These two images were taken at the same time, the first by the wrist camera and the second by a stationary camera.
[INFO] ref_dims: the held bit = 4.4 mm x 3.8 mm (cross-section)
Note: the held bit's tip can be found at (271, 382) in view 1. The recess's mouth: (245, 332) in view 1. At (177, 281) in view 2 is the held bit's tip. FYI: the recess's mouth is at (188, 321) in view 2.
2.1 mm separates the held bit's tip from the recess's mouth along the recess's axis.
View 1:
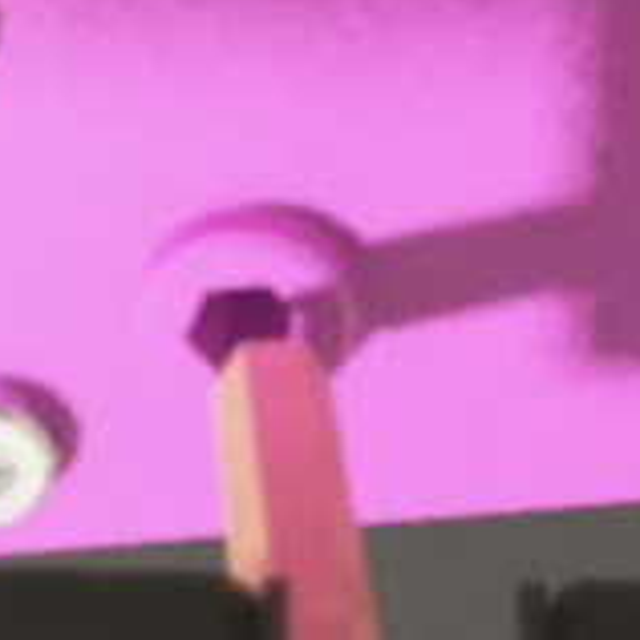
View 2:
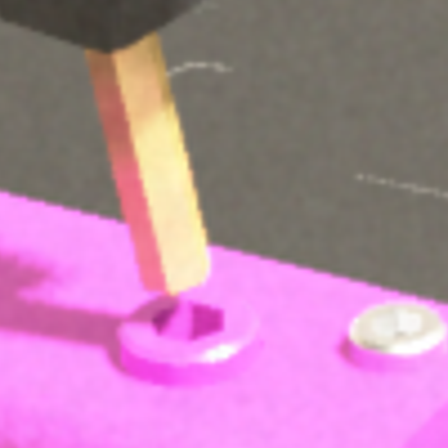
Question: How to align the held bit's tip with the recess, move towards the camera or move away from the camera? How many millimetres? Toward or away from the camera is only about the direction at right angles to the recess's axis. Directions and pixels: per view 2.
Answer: 1.1 mm towards
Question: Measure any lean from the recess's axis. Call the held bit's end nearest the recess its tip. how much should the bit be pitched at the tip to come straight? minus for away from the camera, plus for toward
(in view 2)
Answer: -4°
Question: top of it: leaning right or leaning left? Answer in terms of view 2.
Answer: left
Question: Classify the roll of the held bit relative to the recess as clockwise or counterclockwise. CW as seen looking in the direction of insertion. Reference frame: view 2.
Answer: clockwise
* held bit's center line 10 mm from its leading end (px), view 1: (299, 574)
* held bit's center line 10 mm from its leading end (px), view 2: (141, 130)
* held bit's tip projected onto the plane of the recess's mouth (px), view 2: (180, 312)
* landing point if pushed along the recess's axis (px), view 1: (275, 344)
